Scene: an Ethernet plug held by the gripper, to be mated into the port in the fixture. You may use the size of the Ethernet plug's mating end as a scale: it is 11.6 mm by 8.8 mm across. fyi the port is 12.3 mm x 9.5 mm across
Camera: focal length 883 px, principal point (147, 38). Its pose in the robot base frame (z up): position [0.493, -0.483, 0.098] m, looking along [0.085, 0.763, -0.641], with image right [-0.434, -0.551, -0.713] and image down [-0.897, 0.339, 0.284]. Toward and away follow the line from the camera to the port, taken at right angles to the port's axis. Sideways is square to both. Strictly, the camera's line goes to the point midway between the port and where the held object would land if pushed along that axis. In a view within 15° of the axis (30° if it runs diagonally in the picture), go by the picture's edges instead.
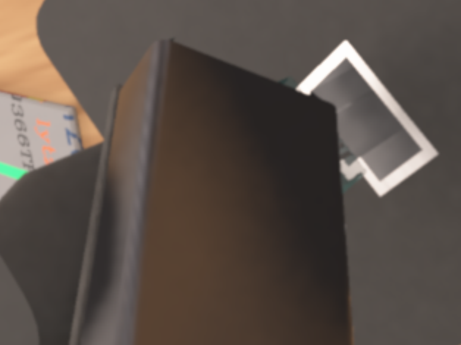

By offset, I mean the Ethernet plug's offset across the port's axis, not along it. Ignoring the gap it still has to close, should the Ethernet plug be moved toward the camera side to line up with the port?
No
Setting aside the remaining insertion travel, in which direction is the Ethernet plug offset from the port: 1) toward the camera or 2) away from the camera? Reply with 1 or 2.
1
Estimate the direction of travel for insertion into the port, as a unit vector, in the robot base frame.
[0.00, 0.00, -1.00]
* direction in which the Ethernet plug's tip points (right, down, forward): [0.72, -0.23, 0.65]
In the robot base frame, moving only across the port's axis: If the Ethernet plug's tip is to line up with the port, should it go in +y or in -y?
+y
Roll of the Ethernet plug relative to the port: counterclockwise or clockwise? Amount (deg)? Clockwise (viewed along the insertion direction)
counterclockwise, 3 deg
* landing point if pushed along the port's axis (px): (367, 106)
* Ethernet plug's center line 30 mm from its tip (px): (73, 263)
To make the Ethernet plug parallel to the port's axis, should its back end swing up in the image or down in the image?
down
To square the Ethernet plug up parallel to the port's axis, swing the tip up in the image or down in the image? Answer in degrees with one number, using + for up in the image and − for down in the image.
3
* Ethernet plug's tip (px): (311, 140)
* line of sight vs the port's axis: 40 deg
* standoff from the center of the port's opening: 10.0 mm
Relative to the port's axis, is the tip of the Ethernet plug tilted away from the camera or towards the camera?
away
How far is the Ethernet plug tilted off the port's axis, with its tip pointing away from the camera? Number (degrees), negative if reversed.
2
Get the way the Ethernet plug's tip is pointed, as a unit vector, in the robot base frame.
[-0.05, 0.02, -1.00]
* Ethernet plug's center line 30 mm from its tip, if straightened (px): (76, 281)
